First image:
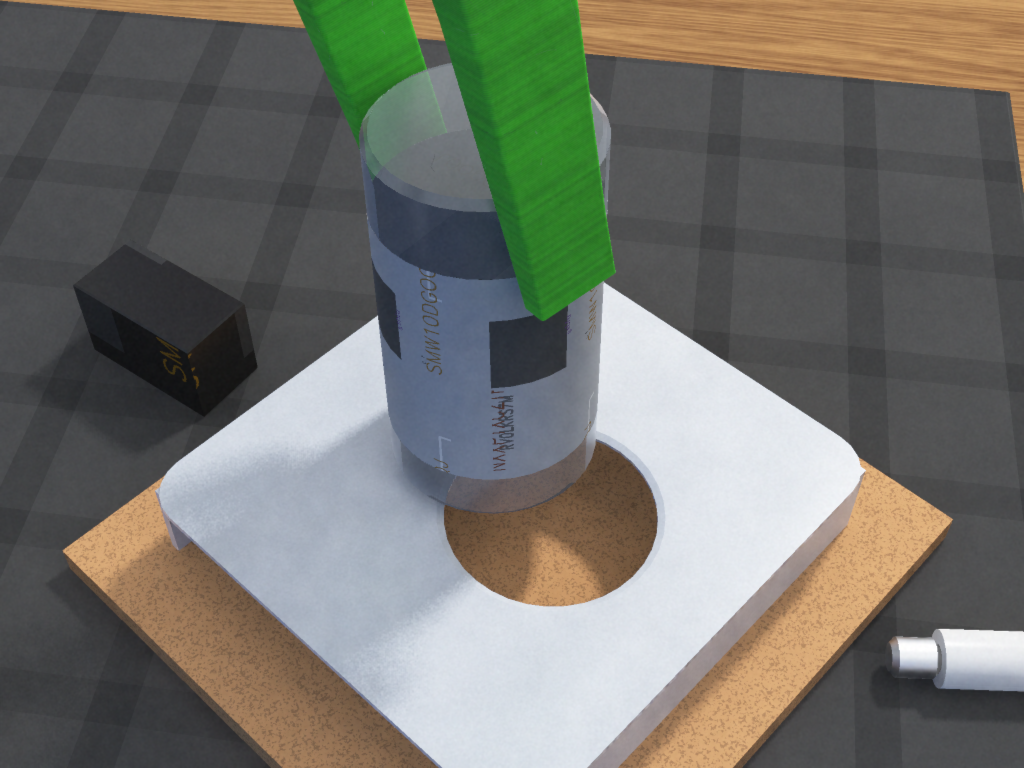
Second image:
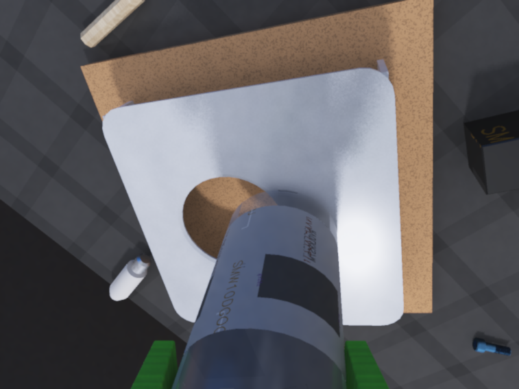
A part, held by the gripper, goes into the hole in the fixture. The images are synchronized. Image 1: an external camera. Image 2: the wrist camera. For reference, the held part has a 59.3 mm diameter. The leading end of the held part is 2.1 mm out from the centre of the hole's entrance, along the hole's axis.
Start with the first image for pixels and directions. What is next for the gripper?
Swing the part's tail end 4 degrees to the near side, pivoting on its leading end. Move the part 16.6 mm right and 24.2 mm to the near side. Then guide it straight in.
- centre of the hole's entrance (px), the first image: (550, 511)
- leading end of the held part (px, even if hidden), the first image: (494, 437)
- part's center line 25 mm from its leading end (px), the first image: (492, 378)
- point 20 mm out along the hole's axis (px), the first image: (552, 469)
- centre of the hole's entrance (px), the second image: (231, 225)
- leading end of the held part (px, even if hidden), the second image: (282, 234)
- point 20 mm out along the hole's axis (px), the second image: (221, 246)
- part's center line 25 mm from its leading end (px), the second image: (278, 265)
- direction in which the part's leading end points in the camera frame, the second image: [0.13, -0.51, 0.85]
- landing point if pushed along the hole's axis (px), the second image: (283, 232)
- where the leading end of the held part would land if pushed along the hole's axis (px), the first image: (494, 442)
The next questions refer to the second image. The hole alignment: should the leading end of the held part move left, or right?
left
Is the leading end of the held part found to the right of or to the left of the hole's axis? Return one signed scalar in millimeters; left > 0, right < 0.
-28.4
